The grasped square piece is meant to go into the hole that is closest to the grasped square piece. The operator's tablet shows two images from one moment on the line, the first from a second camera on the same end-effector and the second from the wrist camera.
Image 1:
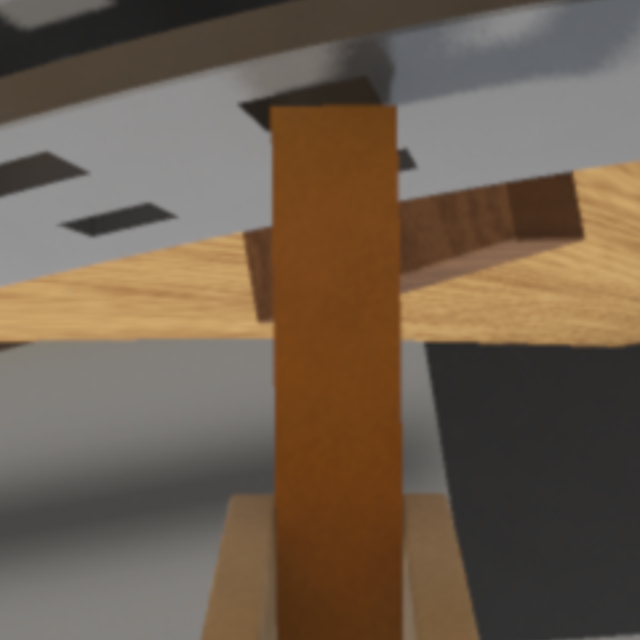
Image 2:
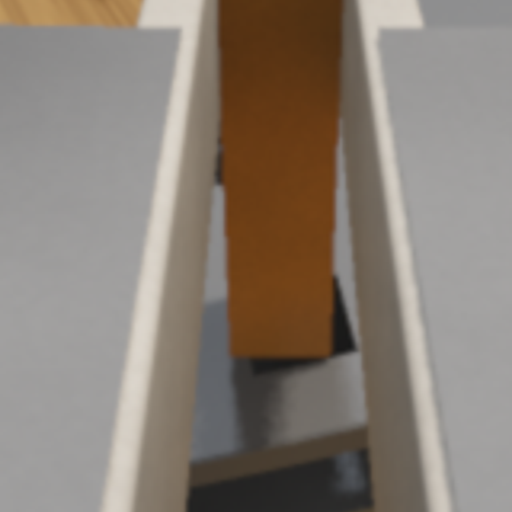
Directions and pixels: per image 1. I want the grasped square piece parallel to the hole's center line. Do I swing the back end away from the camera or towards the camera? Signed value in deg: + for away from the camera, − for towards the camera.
-1

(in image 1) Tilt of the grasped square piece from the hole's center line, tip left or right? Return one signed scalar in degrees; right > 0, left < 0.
9

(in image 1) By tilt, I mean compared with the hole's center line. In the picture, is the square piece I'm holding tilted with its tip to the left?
No

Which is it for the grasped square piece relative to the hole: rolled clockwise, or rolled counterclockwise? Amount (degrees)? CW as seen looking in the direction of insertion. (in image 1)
10° clockwise

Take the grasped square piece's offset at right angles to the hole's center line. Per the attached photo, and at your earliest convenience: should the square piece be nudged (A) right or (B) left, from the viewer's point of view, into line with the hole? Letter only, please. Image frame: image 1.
B

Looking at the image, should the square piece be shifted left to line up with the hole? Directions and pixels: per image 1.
Yes
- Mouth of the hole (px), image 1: (313, 105)
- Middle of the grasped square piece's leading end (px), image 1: (334, 120)
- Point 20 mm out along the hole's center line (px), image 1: (349, 310)
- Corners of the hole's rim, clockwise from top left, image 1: (236, 103), (366, 75), (384, 107), (266, 132)
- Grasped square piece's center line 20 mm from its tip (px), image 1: (337, 331)
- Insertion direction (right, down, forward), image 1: [-0.16, -0.98, -0.08]
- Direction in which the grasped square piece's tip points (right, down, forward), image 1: [-0.01, -0.99, -0.11]
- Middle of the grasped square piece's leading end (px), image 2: (279, 318)
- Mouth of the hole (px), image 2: (296, 323)
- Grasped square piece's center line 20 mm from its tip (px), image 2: (279, 198)
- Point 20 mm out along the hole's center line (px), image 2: (268, 210)
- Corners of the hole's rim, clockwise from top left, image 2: (237, 296), (337, 273), (358, 351), (253, 376)
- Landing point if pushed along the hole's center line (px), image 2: (282, 328)
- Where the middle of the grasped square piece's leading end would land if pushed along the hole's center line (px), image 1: (330, 101)
